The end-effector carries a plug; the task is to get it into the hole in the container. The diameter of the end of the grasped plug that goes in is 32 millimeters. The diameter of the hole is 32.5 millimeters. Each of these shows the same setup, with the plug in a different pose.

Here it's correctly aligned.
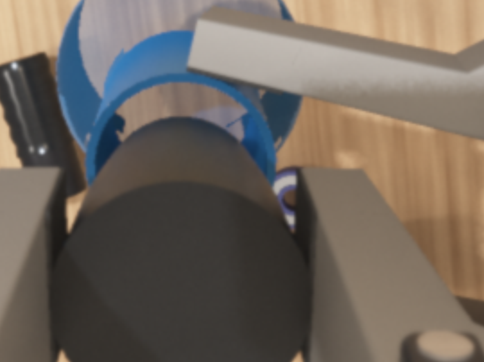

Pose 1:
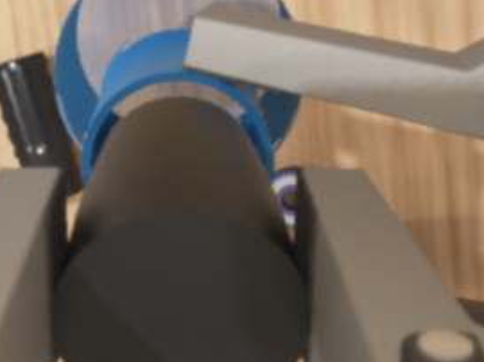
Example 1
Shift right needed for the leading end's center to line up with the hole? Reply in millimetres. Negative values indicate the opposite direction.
0.0
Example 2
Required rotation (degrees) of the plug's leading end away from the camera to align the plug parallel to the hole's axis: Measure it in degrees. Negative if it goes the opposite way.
9
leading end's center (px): (178, 168)
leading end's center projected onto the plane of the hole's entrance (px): (178, 148)

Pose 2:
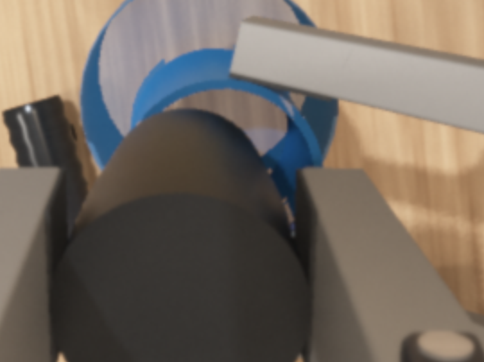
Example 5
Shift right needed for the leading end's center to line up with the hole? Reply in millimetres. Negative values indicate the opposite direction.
6.2
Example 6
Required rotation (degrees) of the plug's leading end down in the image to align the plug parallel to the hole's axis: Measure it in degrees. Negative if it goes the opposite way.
8
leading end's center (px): (187, 181)
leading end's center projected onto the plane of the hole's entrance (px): (186, 178)

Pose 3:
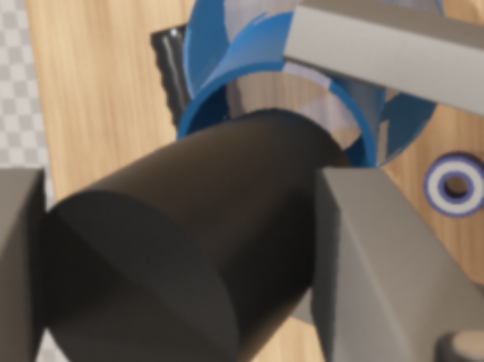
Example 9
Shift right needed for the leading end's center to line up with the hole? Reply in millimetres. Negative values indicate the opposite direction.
-3.0
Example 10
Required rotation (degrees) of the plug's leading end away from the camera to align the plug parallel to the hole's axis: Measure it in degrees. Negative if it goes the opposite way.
10
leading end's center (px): (283, 183)
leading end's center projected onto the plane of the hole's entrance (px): (288, 167)
